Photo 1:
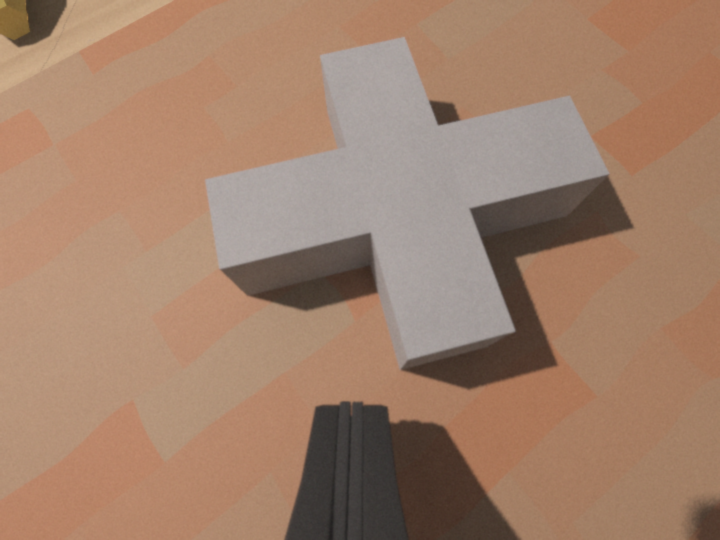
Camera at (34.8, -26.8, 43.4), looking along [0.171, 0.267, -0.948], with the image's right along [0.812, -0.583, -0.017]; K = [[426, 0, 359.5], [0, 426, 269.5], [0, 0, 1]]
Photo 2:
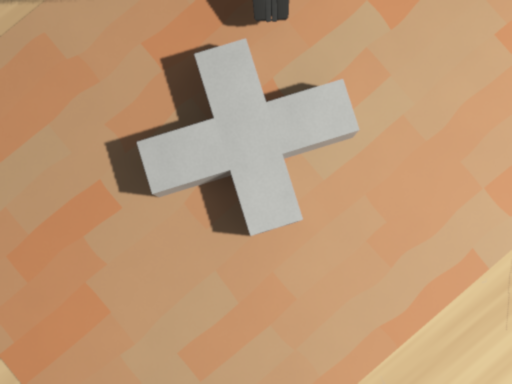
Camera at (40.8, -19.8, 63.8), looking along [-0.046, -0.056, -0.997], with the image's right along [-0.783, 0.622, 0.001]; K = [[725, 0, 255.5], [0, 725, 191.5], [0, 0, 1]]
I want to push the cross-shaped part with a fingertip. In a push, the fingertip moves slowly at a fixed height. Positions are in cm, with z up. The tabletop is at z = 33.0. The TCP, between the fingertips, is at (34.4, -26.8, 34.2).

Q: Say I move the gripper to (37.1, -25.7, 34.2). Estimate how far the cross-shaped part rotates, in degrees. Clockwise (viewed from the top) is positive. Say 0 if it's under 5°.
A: -15
